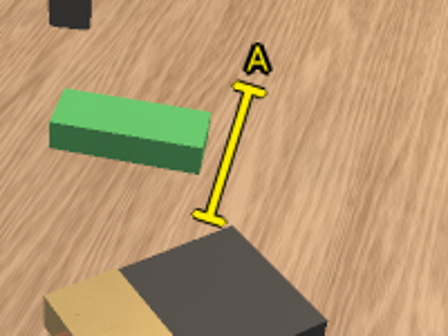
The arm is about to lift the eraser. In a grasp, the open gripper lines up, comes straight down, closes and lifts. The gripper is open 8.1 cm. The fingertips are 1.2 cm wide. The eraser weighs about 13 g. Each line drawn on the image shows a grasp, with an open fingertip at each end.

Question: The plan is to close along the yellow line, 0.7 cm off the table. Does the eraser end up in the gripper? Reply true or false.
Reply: false
